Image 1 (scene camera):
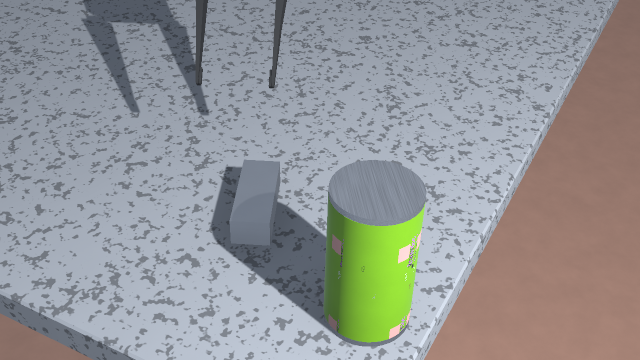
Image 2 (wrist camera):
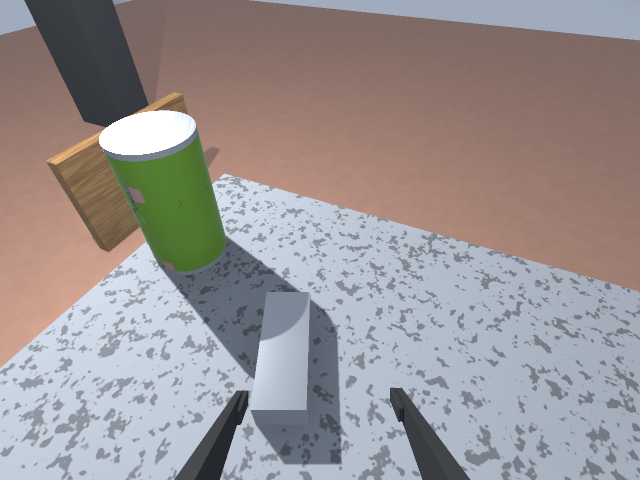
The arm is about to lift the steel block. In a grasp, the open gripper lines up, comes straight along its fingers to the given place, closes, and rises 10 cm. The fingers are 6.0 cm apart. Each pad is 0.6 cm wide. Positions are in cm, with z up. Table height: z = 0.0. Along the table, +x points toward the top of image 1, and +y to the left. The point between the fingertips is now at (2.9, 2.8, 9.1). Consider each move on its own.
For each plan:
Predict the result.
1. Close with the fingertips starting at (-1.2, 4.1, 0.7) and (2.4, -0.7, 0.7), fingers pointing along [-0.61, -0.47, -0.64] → It slips out as the fingers close.
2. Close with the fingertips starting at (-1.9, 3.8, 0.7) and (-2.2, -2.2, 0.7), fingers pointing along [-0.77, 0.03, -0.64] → It's held firmly, and lifts cleanly.
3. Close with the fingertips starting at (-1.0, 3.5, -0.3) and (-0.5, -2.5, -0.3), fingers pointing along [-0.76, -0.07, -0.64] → A finger hits the table on the way in.
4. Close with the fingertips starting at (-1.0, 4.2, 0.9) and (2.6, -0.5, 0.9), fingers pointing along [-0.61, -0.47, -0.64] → It slips out as the fingers close.
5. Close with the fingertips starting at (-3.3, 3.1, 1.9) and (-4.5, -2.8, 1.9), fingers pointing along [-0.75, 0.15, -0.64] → It's held firmly, and lifts cleanly.
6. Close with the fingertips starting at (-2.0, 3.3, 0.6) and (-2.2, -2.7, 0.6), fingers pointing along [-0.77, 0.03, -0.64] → It's held firmly, and lifts cleanly.
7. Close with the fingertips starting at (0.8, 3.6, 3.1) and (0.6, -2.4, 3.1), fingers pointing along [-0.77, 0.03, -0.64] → The fingers miss it, and close on air.
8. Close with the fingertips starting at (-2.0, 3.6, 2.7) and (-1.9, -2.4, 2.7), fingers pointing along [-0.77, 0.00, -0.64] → It slips out as the fingers close.
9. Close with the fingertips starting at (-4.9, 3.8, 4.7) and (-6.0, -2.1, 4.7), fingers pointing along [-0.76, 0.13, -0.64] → The fingers miss it, and close on air.
